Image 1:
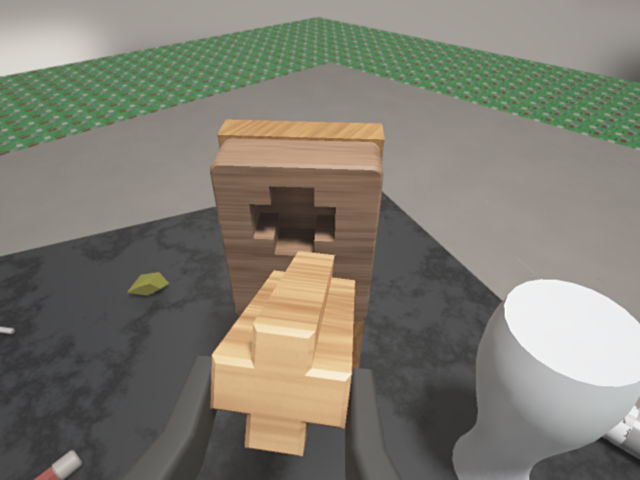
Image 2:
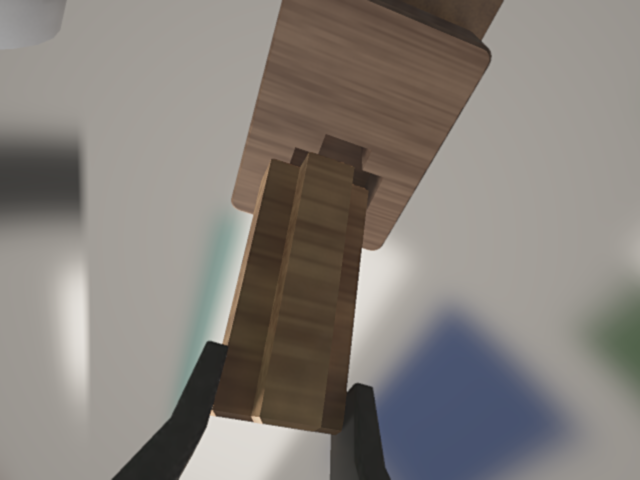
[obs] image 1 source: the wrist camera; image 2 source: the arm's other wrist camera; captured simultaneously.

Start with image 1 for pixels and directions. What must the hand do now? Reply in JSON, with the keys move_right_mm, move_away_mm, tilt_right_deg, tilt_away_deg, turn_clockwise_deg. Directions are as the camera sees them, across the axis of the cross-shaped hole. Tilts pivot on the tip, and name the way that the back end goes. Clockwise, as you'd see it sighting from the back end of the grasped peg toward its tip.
{"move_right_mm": -11.1, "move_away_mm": -11.4, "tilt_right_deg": 6, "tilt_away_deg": 26, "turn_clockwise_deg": -3}
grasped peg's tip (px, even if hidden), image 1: [312, 291]
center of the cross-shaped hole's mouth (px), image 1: [293, 223]
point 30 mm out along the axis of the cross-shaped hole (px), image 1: [284, 273]
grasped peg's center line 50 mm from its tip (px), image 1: [291, 353]
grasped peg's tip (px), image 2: [314, 182]
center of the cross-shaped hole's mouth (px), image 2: [332, 181]
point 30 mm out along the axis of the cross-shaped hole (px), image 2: [329, 229]
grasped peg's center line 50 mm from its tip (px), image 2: [286, 345]
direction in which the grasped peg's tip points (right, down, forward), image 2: [0.14, -0.90, 0.42]
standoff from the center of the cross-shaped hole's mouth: 26 mm
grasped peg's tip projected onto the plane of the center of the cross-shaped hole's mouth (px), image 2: [318, 145]
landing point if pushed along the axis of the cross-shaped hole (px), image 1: [316, 247]
